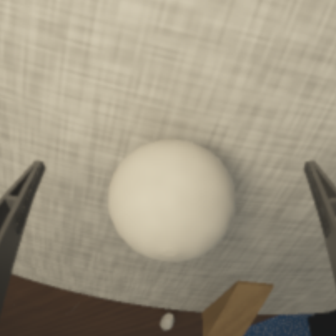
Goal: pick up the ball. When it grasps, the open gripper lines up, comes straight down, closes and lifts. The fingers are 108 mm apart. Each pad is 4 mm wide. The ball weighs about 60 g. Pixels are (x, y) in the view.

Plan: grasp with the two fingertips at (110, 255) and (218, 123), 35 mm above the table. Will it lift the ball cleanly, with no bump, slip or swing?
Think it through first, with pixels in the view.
Way in: clear.
The fingers overlap it by 21 mm from their tips.
Width at the pads: 52 mm
Once gripped, the pads press on it about 20° from head-on.
Weight: about 60 g
Center of mass: (171, 200), 9 mm horizontally from the middle of where it's gripped
The pads can hold that.
Answer: Yes
